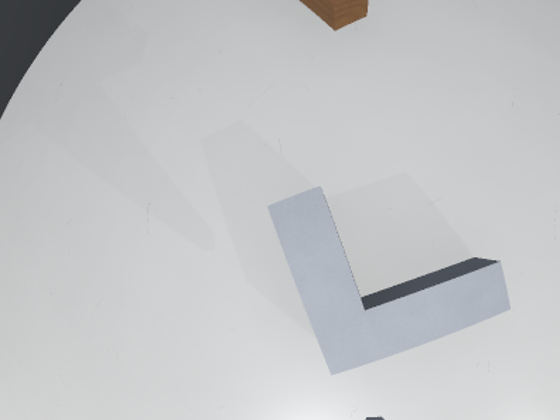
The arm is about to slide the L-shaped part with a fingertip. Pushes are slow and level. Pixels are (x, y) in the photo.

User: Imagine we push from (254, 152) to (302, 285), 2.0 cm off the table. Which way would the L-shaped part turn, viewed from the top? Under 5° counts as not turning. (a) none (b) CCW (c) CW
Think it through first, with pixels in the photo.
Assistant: In the photo, it goes mostly down.
The center of mass is at (377, 290).
The push's line passes left of the center of mass.
Pushing down, left of the center of mass, turns it counterclockwise.
Answer: b
